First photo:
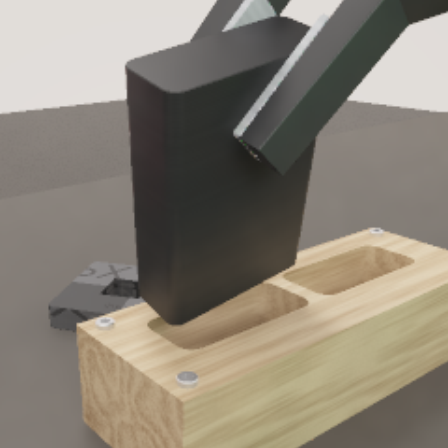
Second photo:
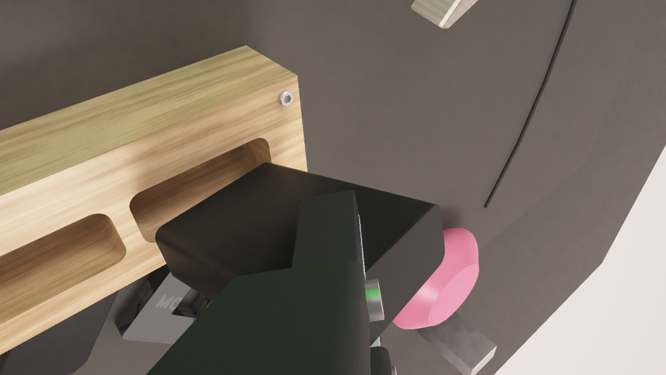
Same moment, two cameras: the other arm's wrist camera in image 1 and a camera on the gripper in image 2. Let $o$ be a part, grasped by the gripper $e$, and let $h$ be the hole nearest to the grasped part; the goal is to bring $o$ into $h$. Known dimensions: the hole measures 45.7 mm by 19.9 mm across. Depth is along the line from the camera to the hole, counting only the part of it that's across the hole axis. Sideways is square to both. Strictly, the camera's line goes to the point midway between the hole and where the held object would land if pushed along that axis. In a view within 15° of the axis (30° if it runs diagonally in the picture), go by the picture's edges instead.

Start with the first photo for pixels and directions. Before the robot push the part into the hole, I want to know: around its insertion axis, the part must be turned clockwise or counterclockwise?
Counterclockwise

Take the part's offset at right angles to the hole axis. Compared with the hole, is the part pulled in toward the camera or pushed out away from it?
Pushed out

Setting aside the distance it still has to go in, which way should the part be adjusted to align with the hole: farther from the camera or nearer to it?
Nearer

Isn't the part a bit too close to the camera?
No

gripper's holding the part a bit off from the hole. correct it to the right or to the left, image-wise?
to the right

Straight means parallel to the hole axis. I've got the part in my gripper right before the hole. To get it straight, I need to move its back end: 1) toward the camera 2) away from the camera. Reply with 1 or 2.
2

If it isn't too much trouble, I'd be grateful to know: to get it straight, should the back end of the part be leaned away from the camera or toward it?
Away

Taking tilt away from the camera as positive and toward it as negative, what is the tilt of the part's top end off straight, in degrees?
-18.3°
